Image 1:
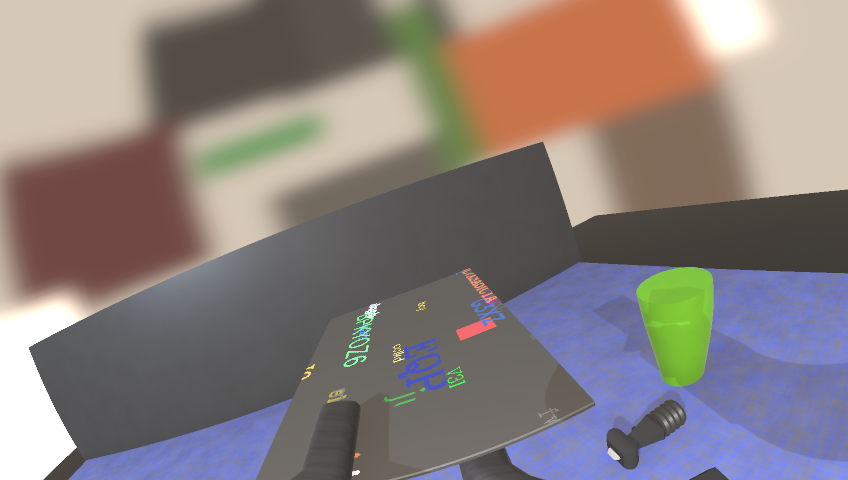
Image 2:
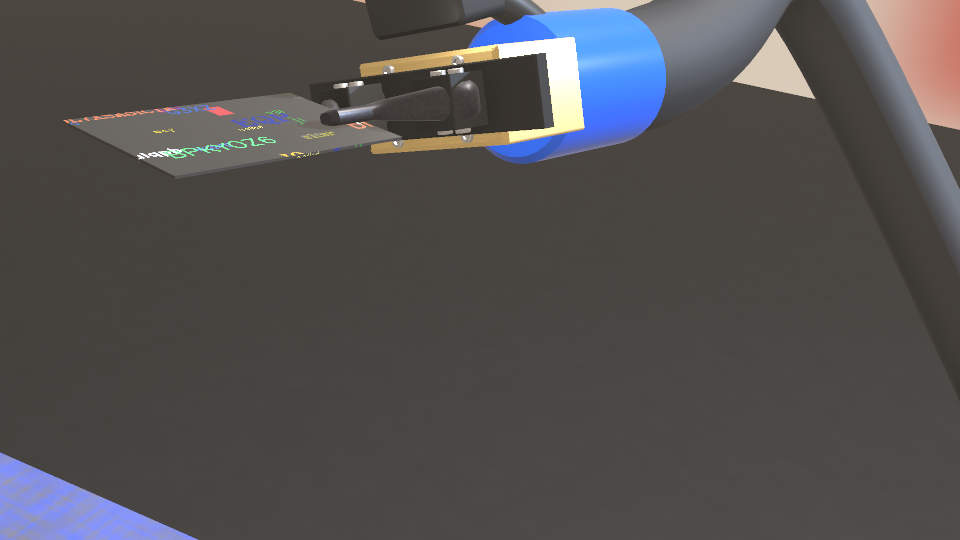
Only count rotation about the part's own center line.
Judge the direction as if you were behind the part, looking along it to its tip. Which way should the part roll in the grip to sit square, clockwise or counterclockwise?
Clockwise

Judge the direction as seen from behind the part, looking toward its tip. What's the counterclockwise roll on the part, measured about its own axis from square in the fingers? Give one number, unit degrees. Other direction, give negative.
20

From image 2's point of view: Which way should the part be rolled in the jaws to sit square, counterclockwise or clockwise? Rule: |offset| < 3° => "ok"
Counterclockwise

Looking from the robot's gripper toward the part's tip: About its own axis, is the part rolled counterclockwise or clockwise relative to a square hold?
Counterclockwise
